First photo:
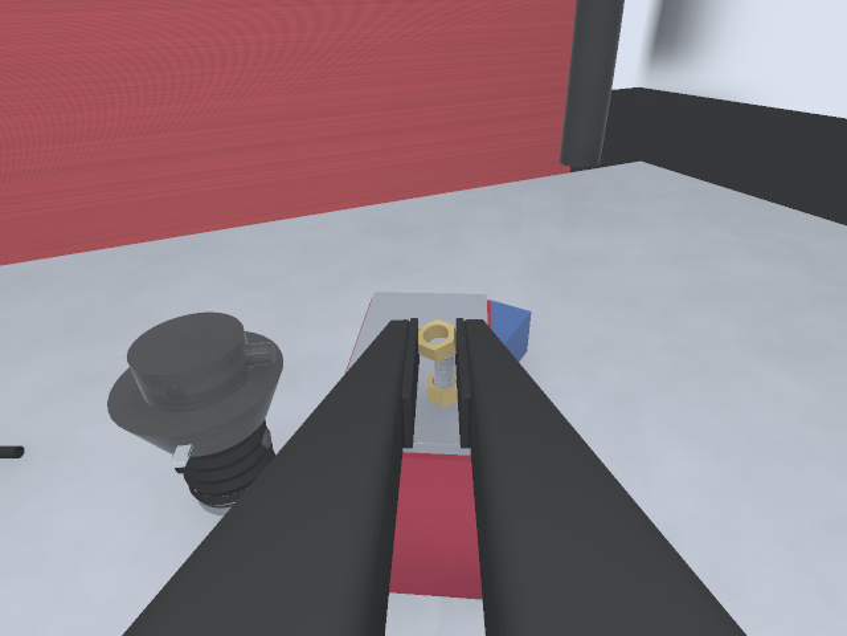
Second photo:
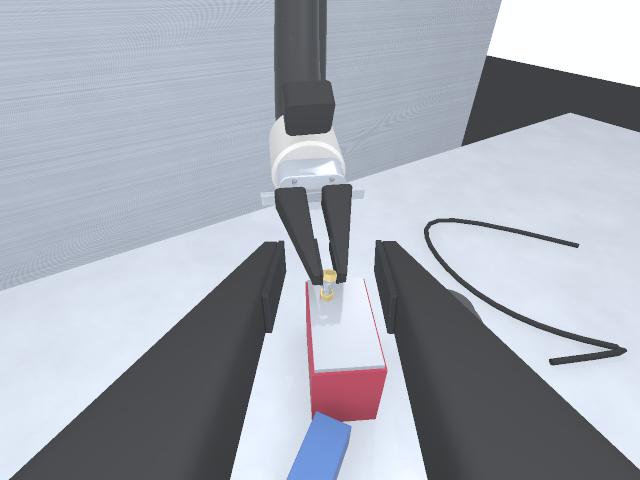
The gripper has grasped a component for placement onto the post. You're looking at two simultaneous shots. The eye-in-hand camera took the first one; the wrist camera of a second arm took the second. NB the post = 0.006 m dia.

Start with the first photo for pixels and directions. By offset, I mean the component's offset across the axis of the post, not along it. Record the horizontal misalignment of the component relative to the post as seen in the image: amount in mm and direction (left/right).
1.5 mm left
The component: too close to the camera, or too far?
Too close
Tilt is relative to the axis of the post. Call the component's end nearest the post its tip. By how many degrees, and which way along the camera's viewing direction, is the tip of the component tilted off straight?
13° away from the camera
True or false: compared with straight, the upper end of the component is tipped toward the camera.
True
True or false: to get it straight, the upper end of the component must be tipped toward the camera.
False
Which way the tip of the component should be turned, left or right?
It should be turned to the left.
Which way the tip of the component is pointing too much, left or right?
It points too much to the right.
